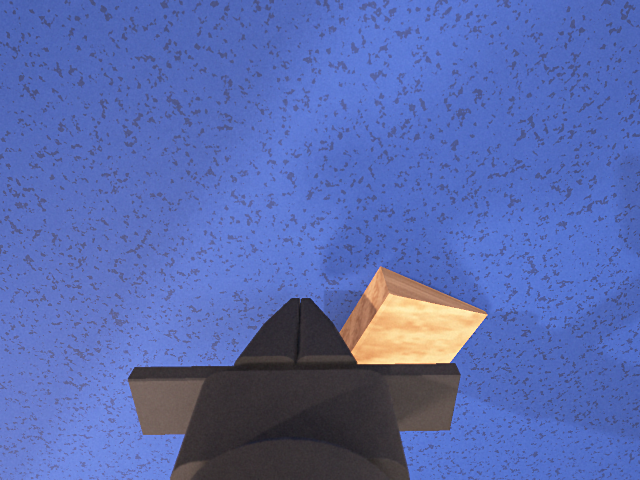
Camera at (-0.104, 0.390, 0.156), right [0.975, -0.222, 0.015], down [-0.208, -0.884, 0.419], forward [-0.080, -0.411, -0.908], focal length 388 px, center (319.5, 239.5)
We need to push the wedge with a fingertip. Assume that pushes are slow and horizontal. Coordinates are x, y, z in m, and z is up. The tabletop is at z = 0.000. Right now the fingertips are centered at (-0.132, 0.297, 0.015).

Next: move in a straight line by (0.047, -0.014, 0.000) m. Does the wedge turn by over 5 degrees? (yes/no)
yes

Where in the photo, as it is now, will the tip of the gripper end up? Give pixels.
(411, 314)

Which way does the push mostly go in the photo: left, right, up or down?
right
